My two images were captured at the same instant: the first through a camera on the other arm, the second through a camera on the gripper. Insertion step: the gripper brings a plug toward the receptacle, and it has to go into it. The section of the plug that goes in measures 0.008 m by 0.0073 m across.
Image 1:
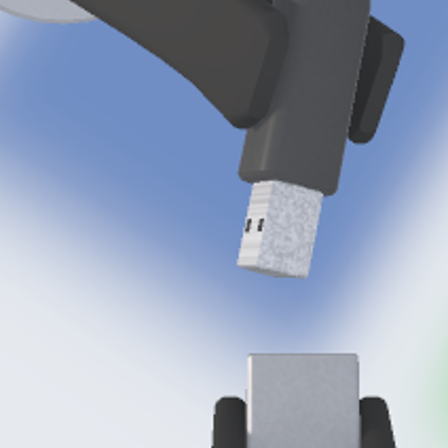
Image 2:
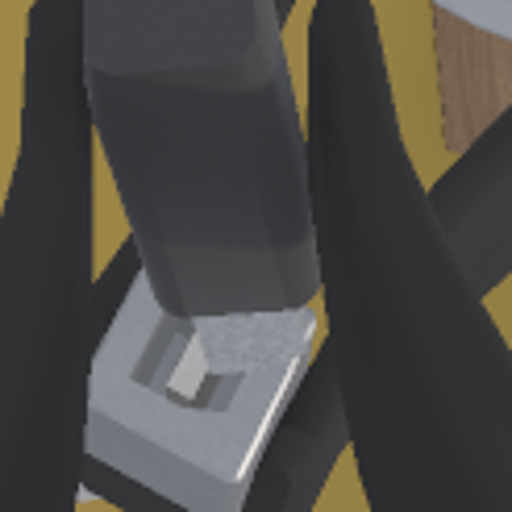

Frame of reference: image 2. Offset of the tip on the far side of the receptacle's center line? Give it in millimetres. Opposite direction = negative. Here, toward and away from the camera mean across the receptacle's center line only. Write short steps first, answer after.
Image 2: tip at (257, 320), receptacle at (198, 353)
Image 1: tip at (269, 272), receptacle at (300, 355)
Let g be the gap along the axis, d the offset away from image 2's camera, and s the offset to the right in image 2
s ≈ 4.2 mm
In image 2 it looks 2.7 mm out along the axis: 0.31 g + 0.95 d - 0.03 s = 2.7
In image 1 it looks 11.0 mm out along the axis: 1.0 g + 0.04 d + 0.02 s = 11.0
Solving: g = 10.9 mm, d = -0.6 mm
So: -0.6
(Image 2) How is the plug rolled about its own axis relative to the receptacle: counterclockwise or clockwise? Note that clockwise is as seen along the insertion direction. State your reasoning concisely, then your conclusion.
Across its tip, its midline runs from (209, 323) to (305, 316)
Matched to the receptacle, that would run from (214, 300) to (301, 339)
So it's rolled about 29° counterclockwise
So: Counterclockwise
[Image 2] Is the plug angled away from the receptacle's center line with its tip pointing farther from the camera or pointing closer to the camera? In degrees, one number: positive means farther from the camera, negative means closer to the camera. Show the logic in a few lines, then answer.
Tip at (257, 320)
30 mm back along its center line: (201, 122)
If it were straight, that would be at (278, 163)
The difference has a component of 33.9 px farther from the camera
At about 14.57 px/mm, that's 33.9 / 14.57 = 2.3 mm
Its rear end leans asin(2.3 / 30) = 4° that way, so its tip points closer to the camera
So: -4
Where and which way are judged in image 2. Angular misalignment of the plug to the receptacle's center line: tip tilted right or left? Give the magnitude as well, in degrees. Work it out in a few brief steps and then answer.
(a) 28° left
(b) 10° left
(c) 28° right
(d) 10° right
Tip at (257, 320)
30 mm back along its center line: (201, 122)
If it were straight, that would be at (278, 163)
The difference has a component of 80.4 px left
At about 15.2 px/mm, that's 80.4 / 15.2 = 5.3 mm
Its rear end leans asin(5.3 / 30) = 10° that way, so its tip points right
So: d
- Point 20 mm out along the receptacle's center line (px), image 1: (299, 207)
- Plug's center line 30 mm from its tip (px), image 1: (310, 63)
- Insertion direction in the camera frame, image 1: [0.00, 0.97, -0.25]
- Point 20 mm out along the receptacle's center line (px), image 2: (205, 261)
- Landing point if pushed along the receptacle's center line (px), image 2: (251, 367)
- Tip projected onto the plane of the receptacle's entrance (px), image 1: (269, 355)
